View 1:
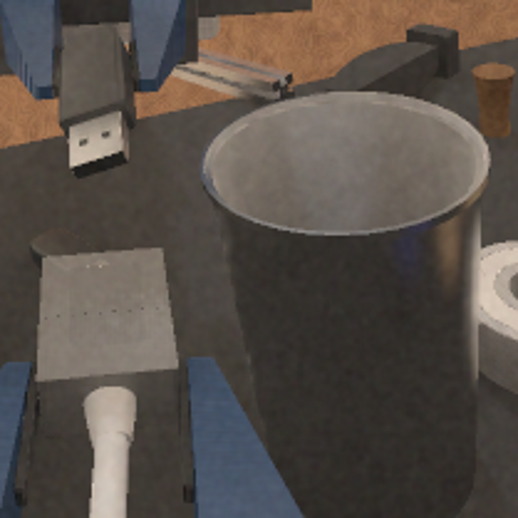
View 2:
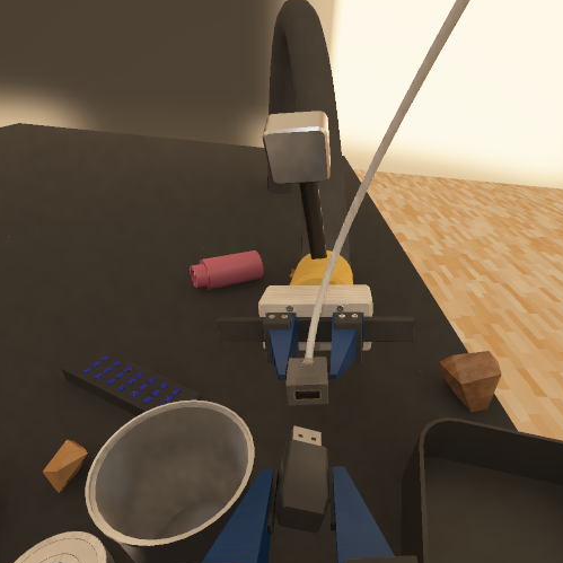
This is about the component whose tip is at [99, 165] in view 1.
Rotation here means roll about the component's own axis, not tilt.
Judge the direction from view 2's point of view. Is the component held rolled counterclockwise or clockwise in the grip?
Clockwise

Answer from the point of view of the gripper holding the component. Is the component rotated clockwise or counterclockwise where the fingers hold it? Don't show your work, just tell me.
Clockwise

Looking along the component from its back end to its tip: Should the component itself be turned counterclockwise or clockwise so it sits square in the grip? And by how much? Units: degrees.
Counterclockwise, 19 deg

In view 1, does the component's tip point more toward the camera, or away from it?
Toward

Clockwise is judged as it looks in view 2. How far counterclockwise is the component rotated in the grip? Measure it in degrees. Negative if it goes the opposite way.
-19
